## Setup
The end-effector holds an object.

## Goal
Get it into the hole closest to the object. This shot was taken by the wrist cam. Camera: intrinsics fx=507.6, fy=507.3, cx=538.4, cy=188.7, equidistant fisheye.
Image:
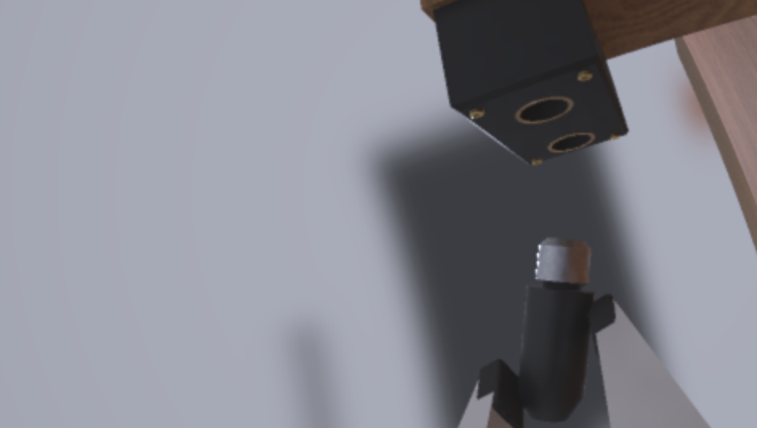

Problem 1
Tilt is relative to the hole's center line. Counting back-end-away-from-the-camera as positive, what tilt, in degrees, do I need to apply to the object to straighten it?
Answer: -5 degrees
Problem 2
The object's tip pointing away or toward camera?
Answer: toward
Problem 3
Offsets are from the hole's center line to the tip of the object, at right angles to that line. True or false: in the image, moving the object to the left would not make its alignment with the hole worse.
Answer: False
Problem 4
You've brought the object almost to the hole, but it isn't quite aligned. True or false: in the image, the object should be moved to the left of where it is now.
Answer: False
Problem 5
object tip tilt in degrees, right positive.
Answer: 19
